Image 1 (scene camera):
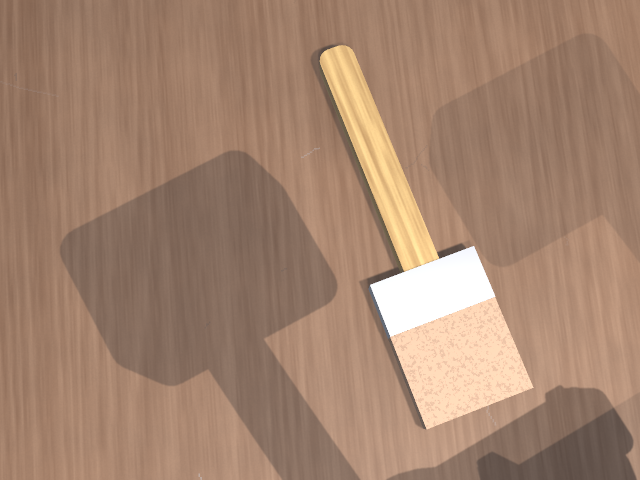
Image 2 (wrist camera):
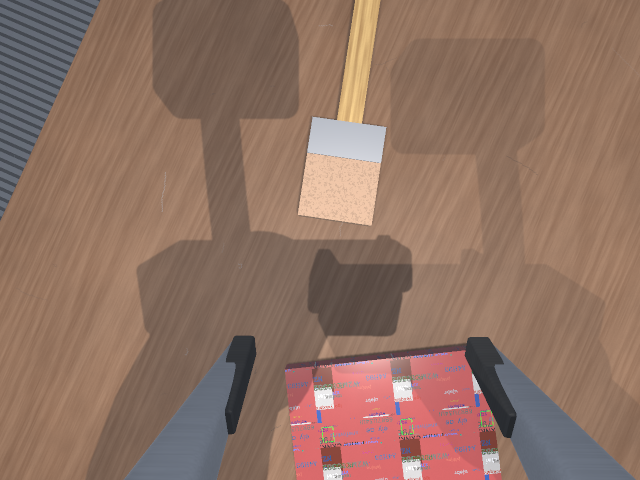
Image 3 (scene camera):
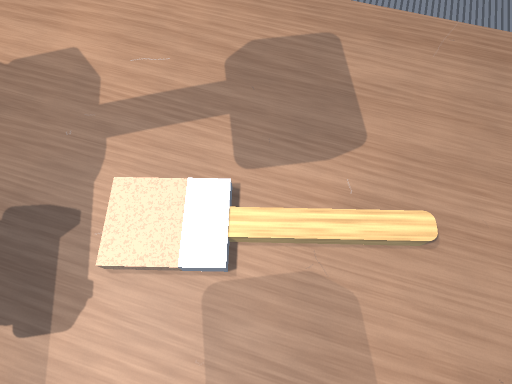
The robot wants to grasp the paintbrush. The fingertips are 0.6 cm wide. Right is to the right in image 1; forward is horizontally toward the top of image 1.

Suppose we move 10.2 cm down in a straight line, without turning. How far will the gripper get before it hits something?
All the way
